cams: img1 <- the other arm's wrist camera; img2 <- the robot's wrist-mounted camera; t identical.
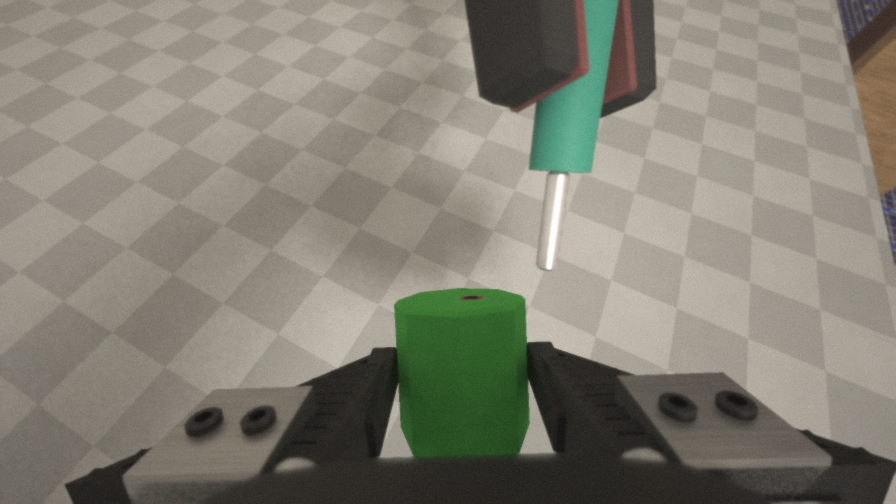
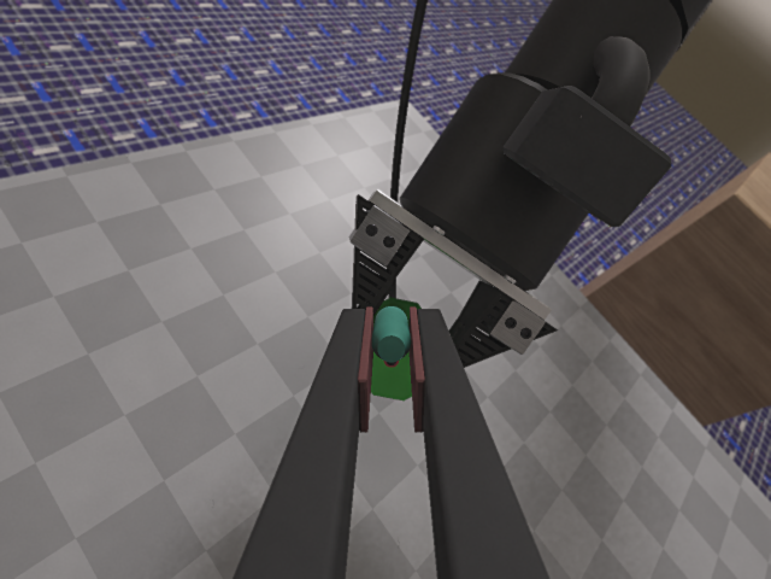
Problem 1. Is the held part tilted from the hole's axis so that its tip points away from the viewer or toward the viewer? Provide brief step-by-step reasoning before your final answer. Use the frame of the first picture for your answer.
If it were straight, the held part would be seen about 84° from end-on
It's seen about 75° from end-on
Its back end leans 84 - 75 = 9° toward the viewer, so its tip points away from the viewer
Answer: away
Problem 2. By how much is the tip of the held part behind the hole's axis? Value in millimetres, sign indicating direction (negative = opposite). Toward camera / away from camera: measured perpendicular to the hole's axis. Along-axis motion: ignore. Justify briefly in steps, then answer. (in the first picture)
The first picture: tip at (545, 268), hole at (471, 297)
The second picture: tip at (391, 312), hole at (391, 360)
Let g be the gap along the axis, d the offset away from the first picture's camera, and s the offset to the right in the first picture
s ≈ 16.2 mm
In the first picture it looks 5.0 mm out along the axis: 0.98 g + 0.18 d - 0.02 s = 5.0
In the second picture it looks -0.7 mm across the axis (right is positive): -0.64 d - 0.76 s = -0.7
Solving: g = 8.8 mm, d = -18.1 mm
Answer: -18.1
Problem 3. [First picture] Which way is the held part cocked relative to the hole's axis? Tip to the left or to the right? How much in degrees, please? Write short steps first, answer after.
Tip at (545, 268)
30 mm back along its center line: (568, 98)
If it were straight, that would be at (540, 108)
The difference has a component of 23.4 px to the right
At about 5.89 px/mm, that's 23.4 / 5.89 = 4.0 mm
Its back end leans asin(4.0 / 30) = 8° that way, so its tip points to the left
Answer: 8° left
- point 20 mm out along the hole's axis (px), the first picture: (467, 218)
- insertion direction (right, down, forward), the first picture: [0.05, 1.00, 0.04]
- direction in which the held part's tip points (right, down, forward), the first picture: [-0.06, 0.97, 0.24]
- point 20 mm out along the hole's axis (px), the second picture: (390, 388)
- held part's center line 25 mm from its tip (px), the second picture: (391, 327)
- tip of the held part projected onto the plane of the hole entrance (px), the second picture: (391, 303)
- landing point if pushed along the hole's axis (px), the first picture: (547, 314)
